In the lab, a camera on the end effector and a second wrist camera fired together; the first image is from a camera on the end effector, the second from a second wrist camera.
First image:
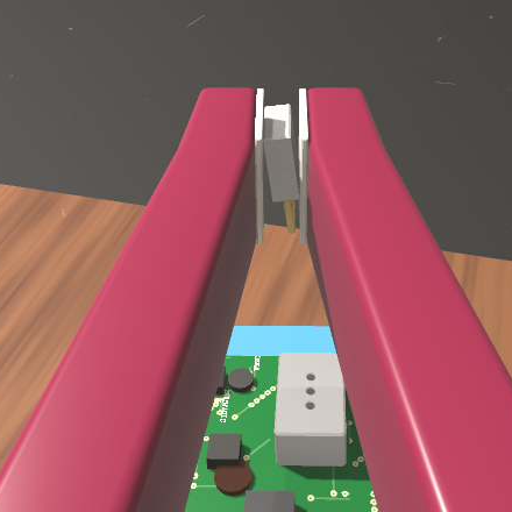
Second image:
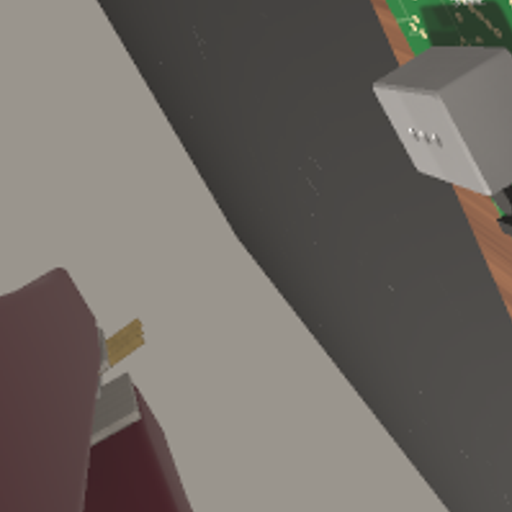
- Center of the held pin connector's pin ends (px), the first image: [291, 219]
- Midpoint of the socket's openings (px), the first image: [310, 390]
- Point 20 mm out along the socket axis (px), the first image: [308, 313]
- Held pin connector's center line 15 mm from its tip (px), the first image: [280, 146]
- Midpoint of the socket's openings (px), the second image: [425, 137]
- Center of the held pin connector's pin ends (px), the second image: [141, 329]
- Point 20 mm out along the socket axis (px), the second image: [276, 228]
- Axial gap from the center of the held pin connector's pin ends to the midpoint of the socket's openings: 40 mm
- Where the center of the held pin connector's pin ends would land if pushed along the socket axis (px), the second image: [429, 153]
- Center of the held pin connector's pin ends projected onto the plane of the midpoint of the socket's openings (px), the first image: [298, 384]

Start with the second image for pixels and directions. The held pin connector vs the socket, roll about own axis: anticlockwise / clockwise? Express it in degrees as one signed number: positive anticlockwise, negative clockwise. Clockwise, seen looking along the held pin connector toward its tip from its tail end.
3

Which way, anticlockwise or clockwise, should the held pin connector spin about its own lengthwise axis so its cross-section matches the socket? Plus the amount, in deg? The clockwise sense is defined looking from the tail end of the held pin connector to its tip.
Clockwise, 3°

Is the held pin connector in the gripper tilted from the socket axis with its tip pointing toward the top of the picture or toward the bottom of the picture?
Up

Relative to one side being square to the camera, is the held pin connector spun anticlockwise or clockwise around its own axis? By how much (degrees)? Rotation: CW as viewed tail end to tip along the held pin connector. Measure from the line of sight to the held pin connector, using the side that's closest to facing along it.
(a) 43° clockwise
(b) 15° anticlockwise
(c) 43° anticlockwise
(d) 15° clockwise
d

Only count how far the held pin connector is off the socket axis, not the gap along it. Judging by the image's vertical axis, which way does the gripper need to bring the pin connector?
Up

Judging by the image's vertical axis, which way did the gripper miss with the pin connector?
Down

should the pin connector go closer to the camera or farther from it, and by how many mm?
closer to the camera, 2 mm

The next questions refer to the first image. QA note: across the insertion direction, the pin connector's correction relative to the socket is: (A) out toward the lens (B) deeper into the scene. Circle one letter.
A
